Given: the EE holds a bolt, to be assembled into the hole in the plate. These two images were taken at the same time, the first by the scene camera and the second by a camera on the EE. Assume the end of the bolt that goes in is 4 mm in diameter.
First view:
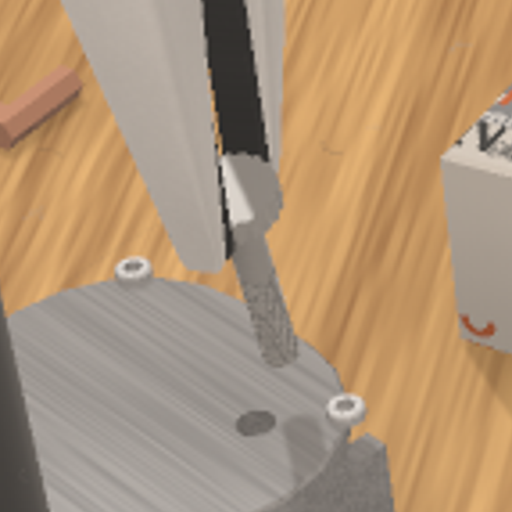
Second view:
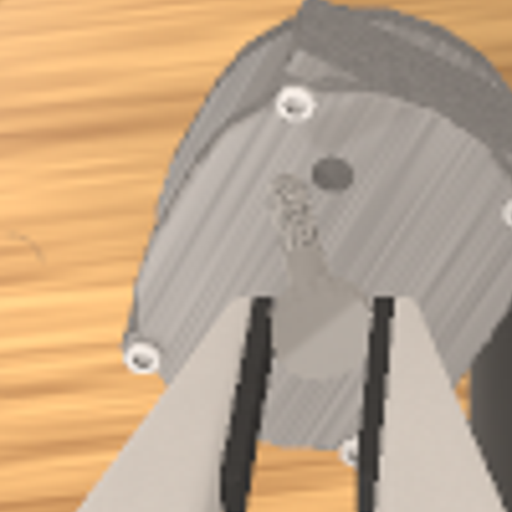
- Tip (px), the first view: (281, 353)
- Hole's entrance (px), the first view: (255, 423)
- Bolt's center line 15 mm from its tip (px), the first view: (252, 260)
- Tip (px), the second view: (285, 189)
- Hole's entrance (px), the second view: (333, 174)
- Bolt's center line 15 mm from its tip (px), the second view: (307, 271)
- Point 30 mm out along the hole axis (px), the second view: (307, 350)
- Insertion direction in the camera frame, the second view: [0.00, -0.50, 0.87]
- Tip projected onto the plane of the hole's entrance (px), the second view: (291, 156)
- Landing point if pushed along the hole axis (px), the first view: (289, 401)
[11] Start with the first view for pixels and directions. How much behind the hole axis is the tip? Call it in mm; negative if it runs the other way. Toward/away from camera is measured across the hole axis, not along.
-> 2.7
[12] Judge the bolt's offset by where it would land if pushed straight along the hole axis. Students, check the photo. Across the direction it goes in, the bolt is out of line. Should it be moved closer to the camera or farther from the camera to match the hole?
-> Closer
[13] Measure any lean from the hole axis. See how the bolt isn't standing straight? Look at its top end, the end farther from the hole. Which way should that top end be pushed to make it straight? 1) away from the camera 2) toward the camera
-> 1
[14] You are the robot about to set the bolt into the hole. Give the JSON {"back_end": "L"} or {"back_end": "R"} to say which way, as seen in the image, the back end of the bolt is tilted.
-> {"back_end": "L"}
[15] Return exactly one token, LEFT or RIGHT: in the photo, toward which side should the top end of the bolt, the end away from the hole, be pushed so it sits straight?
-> RIGHT
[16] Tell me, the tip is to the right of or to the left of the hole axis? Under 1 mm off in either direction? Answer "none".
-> Right
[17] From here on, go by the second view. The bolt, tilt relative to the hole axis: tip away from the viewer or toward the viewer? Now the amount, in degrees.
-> 3.1° away
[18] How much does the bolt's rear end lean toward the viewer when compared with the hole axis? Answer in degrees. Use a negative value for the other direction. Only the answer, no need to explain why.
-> 3.1
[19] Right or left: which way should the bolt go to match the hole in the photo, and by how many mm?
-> Right, 4.5 mm
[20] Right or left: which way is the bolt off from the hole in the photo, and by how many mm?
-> Left, 4.5 mm
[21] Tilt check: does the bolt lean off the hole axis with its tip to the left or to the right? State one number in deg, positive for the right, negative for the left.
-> -13.1
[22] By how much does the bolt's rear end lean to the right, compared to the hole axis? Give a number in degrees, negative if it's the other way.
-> 13.1
